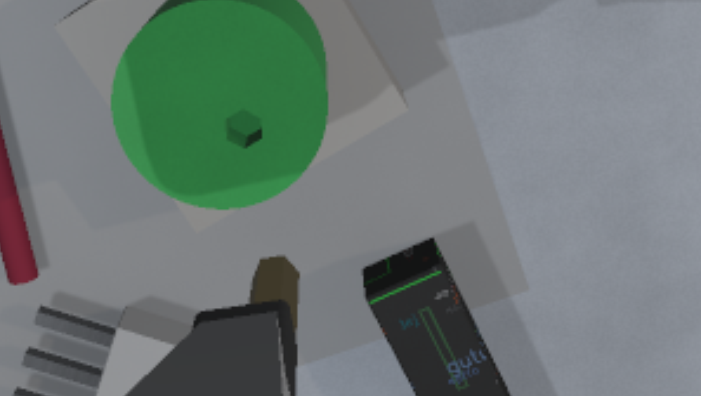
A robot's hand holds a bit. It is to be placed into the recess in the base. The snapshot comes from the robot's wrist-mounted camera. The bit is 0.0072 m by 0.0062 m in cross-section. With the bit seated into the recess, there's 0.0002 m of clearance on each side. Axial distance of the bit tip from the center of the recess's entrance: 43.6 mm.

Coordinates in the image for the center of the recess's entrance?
[243, 128]
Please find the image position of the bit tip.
[275, 274]
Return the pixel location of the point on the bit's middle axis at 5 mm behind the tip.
[274, 287]
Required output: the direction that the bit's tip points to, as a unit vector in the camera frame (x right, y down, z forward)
[0.01, -0.31, 0.95]
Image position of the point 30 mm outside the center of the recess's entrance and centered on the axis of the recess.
[231, 179]
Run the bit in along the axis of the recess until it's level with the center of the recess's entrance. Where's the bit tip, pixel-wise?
[284, 183]
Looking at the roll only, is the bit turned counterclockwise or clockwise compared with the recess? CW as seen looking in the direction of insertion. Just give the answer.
Clockwise
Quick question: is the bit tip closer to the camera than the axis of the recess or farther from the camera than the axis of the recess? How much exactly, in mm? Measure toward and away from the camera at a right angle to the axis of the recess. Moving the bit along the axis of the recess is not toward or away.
9.3 mm farther
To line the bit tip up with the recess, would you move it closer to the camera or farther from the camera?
Closer
